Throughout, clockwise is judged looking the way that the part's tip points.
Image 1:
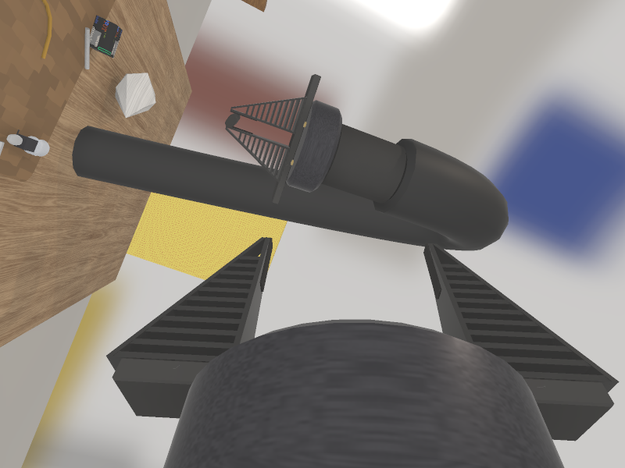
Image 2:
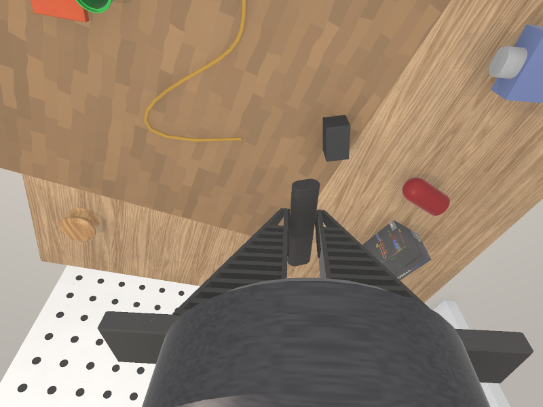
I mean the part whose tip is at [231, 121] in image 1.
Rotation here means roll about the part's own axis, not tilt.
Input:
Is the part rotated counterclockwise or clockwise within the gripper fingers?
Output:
Counterclockwise
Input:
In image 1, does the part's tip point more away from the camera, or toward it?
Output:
Toward
